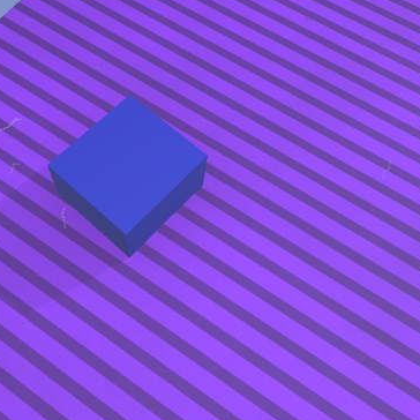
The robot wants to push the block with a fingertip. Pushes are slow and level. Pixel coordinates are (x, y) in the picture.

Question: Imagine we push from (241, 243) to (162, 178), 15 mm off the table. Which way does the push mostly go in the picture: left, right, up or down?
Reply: left

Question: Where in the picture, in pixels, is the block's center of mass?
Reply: (129, 175)

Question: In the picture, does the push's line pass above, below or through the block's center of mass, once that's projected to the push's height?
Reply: Above it

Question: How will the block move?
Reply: It slides, and turns counterclockwise by about 10° (seen from above).
